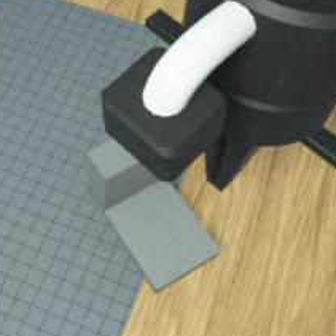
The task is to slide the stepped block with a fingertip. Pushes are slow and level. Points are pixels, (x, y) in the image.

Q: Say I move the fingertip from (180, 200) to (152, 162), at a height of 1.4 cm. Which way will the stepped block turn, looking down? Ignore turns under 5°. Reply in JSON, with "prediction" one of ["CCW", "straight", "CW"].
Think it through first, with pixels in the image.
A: In the image, it goes mostly up.
The center of mass is at (138, 189).
The push's line passes right of the center of mass.
Pushing up, right of the center of mass, turns it counterclockwise.
Answer: {"prediction": "CCW"}
